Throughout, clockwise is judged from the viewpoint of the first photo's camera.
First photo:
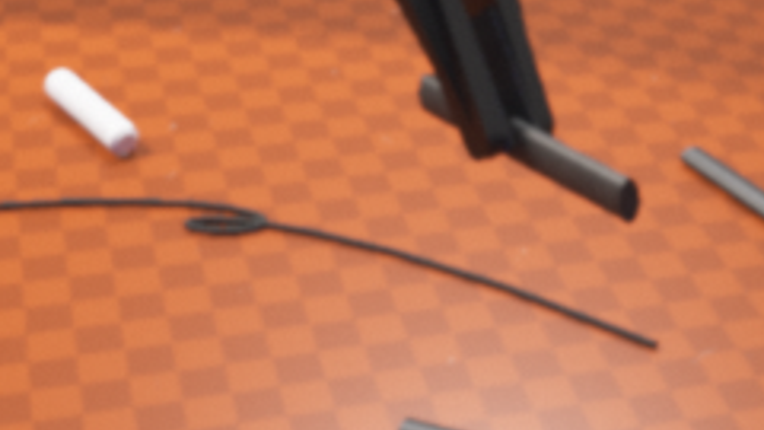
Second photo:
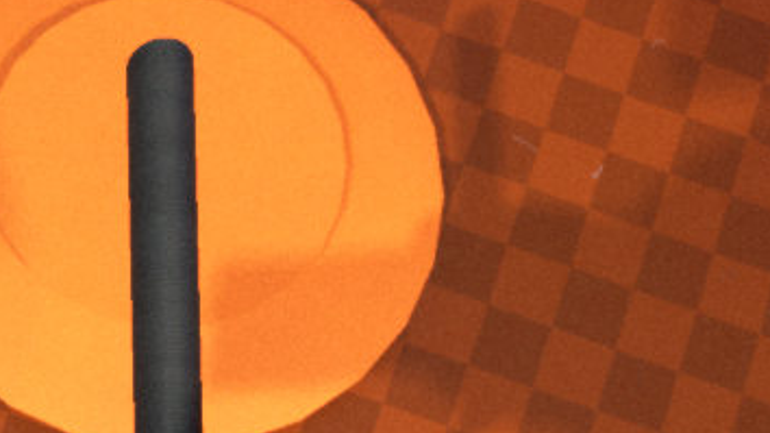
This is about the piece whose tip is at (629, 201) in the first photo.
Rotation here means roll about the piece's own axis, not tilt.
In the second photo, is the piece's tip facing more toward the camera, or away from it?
Away
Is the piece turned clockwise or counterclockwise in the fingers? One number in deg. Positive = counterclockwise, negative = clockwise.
8
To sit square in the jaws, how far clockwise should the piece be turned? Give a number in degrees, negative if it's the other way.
8
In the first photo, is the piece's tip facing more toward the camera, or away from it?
Toward
